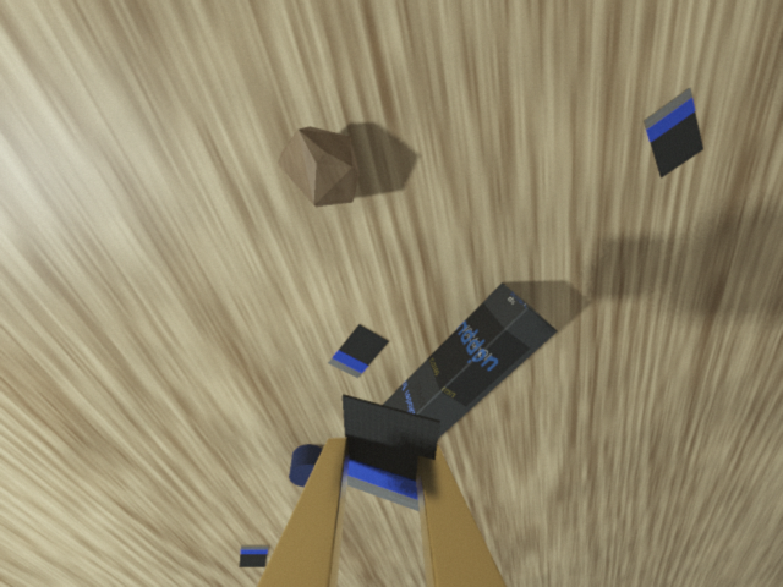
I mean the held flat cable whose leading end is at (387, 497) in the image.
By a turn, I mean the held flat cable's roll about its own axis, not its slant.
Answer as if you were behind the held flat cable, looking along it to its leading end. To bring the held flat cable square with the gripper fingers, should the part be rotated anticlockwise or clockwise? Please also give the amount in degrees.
19.5 deg anticlockwise
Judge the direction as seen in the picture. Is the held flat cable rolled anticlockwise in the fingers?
No
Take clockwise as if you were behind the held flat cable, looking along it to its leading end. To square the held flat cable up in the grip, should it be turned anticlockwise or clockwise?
Anticlockwise
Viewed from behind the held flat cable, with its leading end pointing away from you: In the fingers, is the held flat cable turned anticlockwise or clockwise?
Clockwise
